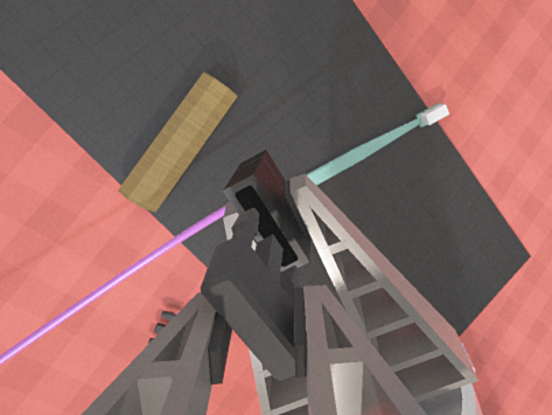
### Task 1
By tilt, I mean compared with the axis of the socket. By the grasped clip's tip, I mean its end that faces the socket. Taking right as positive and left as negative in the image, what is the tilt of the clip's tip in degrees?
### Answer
-3°

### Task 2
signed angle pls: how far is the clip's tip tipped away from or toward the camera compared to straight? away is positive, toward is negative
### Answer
-6°

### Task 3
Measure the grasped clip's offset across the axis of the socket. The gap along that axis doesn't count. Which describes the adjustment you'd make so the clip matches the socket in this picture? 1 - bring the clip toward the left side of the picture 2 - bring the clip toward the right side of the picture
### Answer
1

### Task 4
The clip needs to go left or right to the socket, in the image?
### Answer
Left

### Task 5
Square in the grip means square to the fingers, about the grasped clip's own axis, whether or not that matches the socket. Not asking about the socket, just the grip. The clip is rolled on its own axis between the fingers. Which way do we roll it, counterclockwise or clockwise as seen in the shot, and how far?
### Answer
Clockwise, 30°

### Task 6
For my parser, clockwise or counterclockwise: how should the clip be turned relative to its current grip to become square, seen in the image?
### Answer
clockwise

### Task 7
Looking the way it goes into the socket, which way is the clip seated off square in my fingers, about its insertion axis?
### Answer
Counterclockwise
